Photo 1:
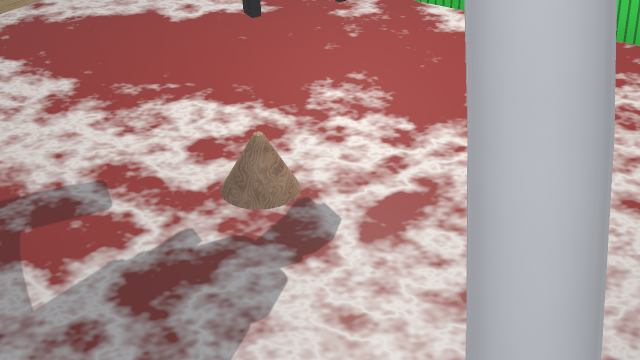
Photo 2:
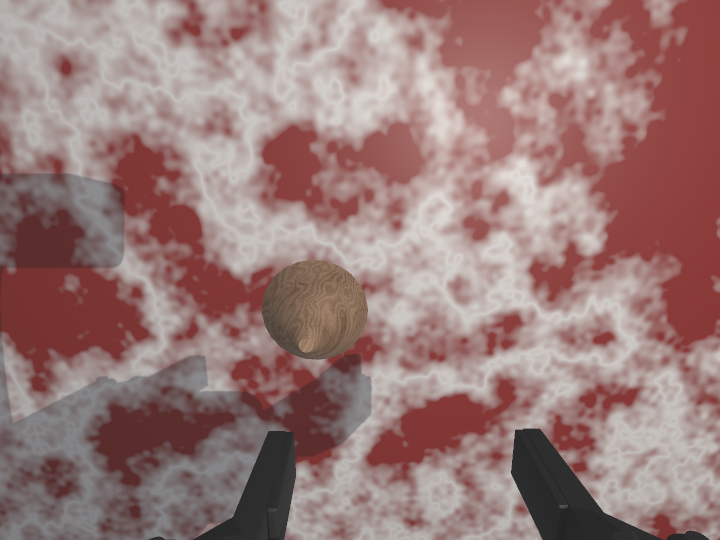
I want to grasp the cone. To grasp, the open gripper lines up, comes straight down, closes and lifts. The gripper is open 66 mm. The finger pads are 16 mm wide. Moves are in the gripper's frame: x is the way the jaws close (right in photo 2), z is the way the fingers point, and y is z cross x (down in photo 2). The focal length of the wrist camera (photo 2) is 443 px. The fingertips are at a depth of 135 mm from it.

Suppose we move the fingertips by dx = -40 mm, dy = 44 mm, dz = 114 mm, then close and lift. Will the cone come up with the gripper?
No

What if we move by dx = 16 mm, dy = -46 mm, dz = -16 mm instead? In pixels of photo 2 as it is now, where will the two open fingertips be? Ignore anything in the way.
(345, 333) and (618, 331)

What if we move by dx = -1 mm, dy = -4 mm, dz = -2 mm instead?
(289, 445) and (511, 443)

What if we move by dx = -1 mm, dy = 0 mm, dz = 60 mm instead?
(311, 362) and (463, 360)

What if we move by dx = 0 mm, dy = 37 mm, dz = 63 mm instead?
(316, 433) and (459, 431)

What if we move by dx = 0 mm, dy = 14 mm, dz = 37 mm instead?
(309, 423) and (477, 422)

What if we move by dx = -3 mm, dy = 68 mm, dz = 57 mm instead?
(312, 499) and (453, 498)
